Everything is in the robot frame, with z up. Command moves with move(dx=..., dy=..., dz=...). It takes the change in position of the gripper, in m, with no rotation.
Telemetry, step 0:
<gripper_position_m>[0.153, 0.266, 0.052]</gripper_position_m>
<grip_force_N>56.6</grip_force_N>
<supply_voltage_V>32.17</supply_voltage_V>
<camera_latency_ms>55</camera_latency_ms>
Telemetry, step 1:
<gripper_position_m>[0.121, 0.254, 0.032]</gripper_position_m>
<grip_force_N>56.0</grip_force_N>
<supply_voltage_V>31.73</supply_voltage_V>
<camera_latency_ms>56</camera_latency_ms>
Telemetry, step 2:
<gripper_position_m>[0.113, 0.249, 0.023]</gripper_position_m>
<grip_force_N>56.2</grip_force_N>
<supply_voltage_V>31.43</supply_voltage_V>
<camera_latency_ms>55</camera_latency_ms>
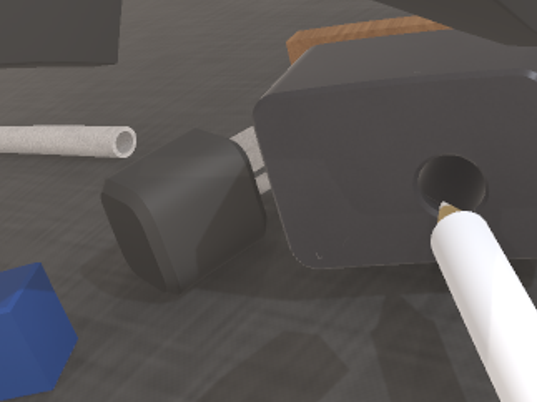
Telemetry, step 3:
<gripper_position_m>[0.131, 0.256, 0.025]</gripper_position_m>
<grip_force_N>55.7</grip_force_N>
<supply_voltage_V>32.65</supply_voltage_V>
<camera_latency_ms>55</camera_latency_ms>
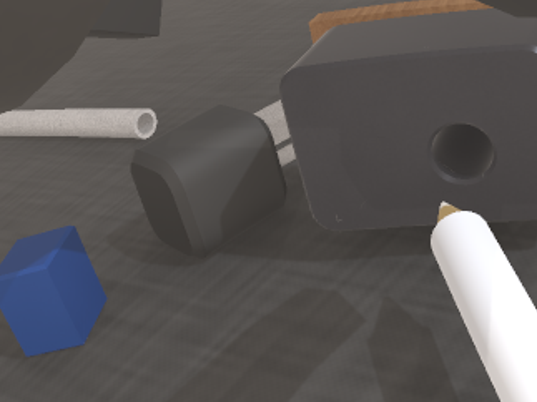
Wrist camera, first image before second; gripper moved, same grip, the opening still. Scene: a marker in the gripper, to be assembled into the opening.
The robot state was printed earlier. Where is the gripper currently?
[0.131, 0.256, 0.025]

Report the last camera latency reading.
55 ms
